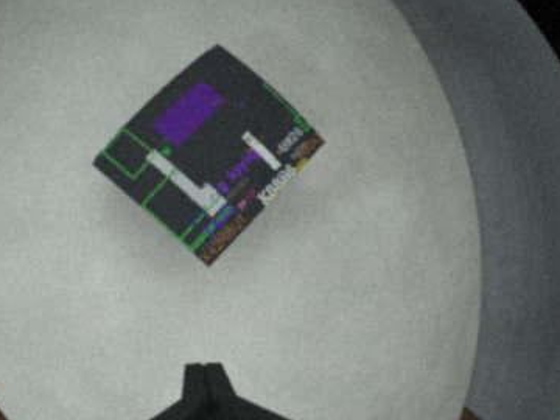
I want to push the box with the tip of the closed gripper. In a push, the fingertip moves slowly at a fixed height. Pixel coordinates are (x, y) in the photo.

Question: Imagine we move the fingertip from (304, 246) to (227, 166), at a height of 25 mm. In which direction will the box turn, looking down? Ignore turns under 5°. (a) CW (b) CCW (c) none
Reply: c
